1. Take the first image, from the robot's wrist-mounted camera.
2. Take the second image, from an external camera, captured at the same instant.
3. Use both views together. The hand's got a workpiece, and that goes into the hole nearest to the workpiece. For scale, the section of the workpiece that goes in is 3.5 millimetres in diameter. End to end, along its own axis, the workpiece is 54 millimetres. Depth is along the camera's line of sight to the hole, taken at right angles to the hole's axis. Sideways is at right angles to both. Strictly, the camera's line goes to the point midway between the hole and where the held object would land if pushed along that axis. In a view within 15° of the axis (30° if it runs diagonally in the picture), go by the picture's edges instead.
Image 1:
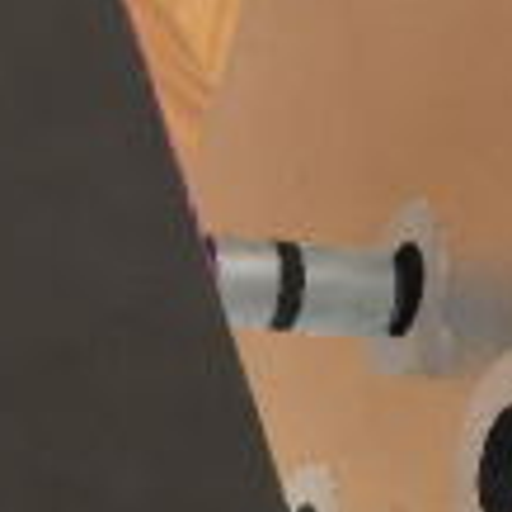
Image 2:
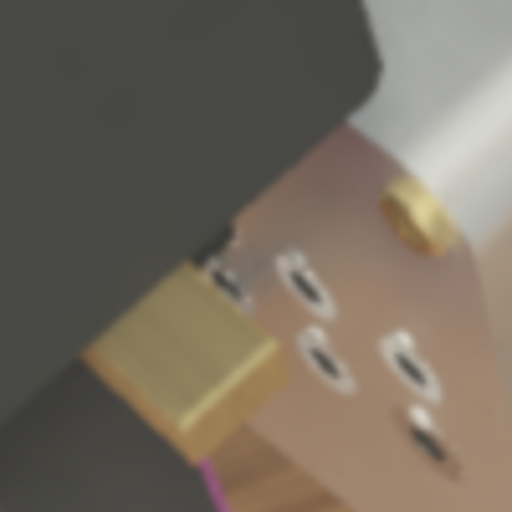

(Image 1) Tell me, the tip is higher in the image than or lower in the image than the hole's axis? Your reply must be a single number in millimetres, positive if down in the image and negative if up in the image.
0.3
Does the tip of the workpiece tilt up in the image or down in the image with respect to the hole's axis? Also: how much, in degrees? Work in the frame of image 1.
Up, 5°
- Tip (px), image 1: [391, 295]
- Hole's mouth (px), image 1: [403, 289]
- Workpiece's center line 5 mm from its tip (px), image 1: [269, 284]
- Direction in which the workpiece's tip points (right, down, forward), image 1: [0.99, 0.10, 0.13]
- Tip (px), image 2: [227, 291]
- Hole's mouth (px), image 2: [225, 285]
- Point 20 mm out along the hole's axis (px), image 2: [60, 438]
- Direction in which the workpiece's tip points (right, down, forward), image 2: [0.57, -0.65, 0.50]
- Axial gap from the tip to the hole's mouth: 0.3 mm
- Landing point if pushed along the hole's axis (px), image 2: [230, 289]
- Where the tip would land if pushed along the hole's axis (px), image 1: [397, 296]
